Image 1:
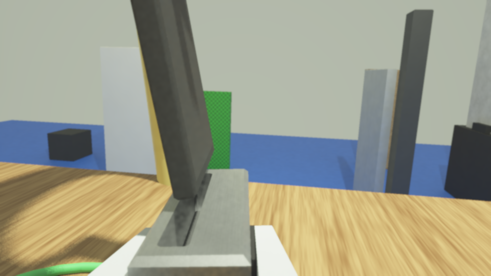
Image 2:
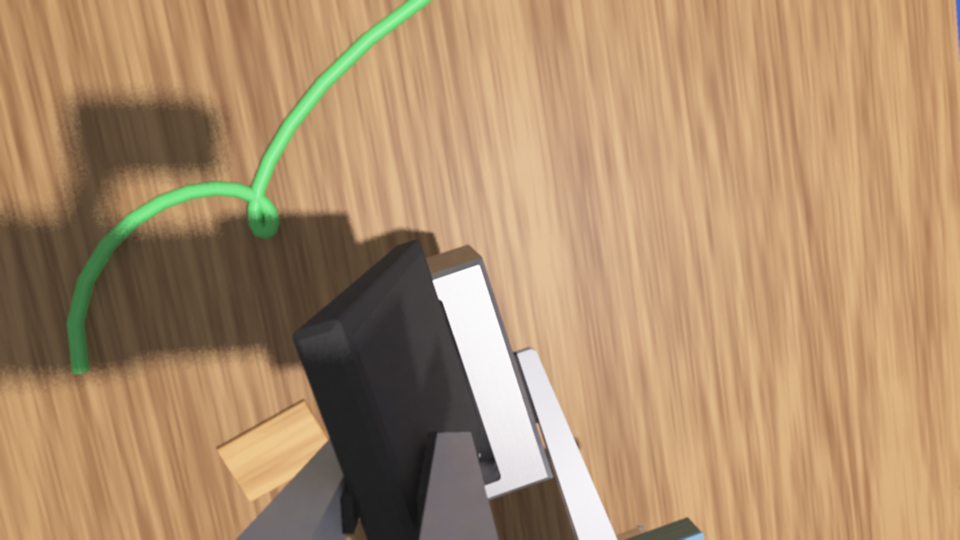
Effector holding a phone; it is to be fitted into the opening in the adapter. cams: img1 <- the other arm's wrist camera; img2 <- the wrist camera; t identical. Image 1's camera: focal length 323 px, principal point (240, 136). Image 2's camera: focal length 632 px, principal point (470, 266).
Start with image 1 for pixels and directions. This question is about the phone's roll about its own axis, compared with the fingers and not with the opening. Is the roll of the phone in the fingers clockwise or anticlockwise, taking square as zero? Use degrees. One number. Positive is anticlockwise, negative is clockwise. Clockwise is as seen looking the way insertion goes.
16
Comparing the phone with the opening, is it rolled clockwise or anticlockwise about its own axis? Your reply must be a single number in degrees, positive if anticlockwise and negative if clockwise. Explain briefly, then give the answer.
Across its tip, its midline runs from (192, 172) to (205, 170)
Matched to the opening, that would run from (192, 172) to (205, 170)
So it's rolled about 0°
=> 0
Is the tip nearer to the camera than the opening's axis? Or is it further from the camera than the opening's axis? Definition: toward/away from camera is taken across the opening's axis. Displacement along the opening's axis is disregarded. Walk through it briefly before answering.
Image 1: tip at (199, 171), opening at (191, 200)
Image 2: tip at (439, 337), opening at (459, 395)
Let g be the gap along the axis, d the offset away from image 1's camera, and s the offset to the right in image 1
s ≈ 3.6 mm
In image 1 it looks 12.4 mm out along the axis: 0.93 g + 0.37 d - 0.01 s = 12.4
In image 2 it looks -19.5 mm out along the axis: 0.32 g - 0.91 d - 0.25 s = -19.5
Solving: g = 4.6 mm, d = 22.1 mm
=> Further
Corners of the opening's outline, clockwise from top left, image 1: (193, 173), (212, 173), (189, 246), (155, 246)
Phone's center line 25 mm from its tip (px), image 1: (188, 116)
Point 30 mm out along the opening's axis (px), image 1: (187, 123)
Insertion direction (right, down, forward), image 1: [0.02, 0.98, 0.19]
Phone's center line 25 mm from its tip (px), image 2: (431, 361)
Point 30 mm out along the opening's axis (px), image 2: (467, 427)
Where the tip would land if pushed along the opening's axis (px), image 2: (439, 334)
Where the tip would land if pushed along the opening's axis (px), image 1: (199, 181)
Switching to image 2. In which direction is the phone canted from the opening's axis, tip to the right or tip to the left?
Right
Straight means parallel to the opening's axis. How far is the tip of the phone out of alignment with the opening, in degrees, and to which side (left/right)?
8 degrees, right
